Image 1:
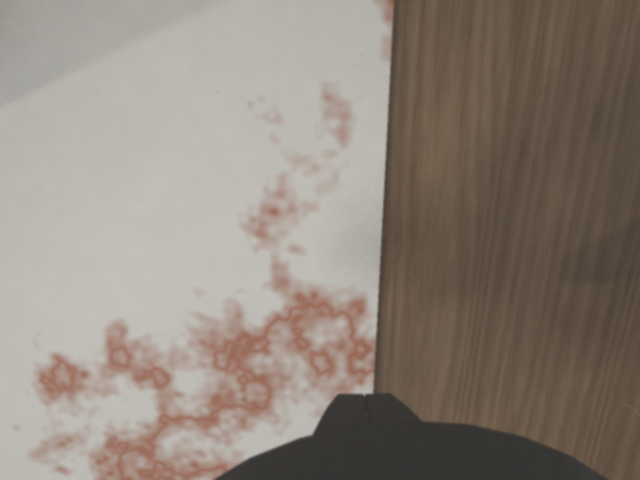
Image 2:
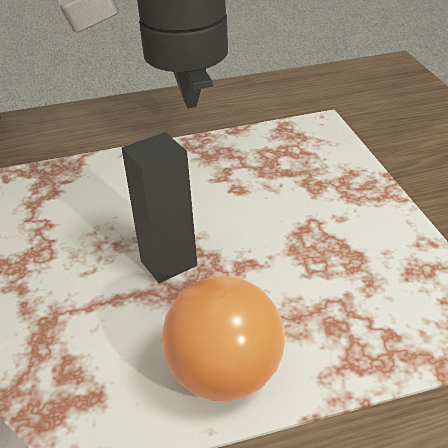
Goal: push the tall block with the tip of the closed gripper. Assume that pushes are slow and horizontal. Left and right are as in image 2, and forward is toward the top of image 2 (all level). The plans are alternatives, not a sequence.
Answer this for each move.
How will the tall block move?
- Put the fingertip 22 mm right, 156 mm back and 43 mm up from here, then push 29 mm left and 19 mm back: It starts to tip over.
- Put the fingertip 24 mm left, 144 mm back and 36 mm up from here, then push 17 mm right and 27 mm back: It starts to tip over.
